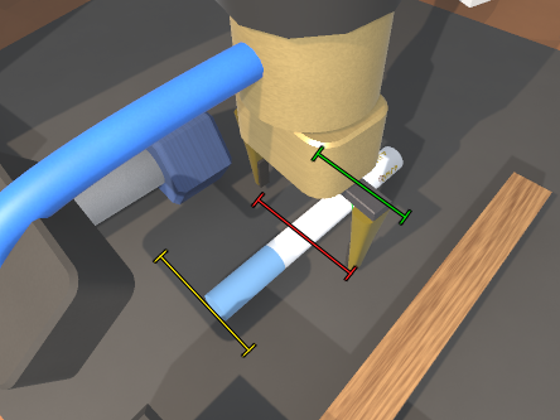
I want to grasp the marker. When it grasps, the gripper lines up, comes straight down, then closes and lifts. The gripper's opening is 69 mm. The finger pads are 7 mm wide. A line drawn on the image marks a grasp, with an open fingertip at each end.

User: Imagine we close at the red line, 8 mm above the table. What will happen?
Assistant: It's held firmly, and lifts cleanly.
